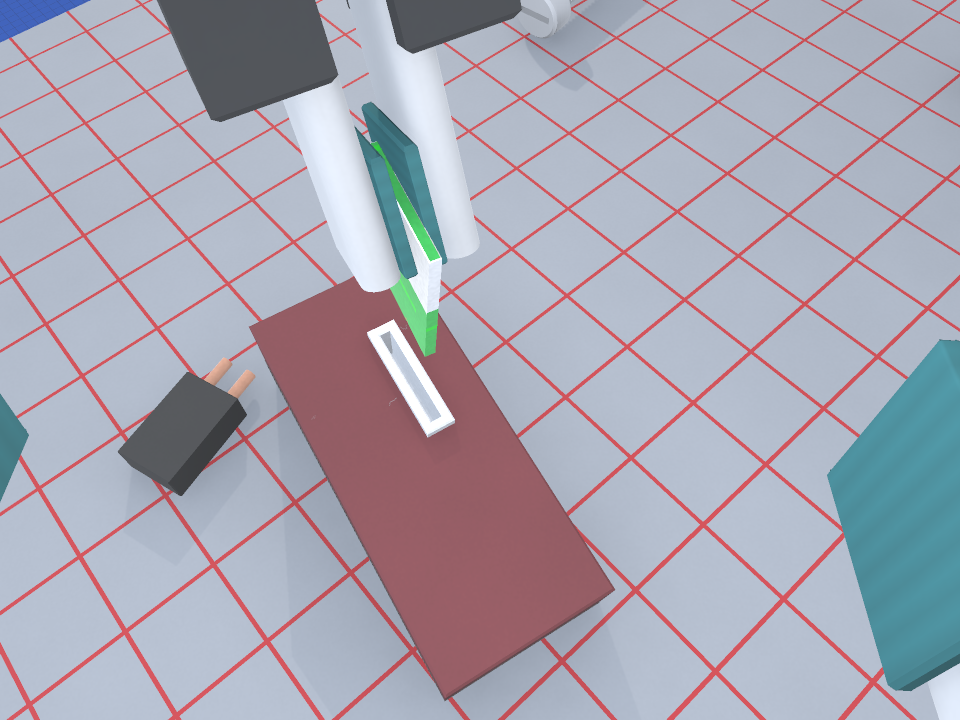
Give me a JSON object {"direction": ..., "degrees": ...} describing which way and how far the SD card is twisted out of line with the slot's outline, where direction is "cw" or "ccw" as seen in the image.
{"direction": "cw", "degrees": 4}
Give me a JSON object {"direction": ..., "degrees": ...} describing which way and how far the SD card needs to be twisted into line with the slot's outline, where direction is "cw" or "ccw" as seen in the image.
{"direction": "ccw", "degrees": 4}
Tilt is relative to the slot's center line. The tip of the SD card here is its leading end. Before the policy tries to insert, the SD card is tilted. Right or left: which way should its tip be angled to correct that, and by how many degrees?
Right, 2 degrees
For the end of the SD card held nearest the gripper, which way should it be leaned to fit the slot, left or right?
left
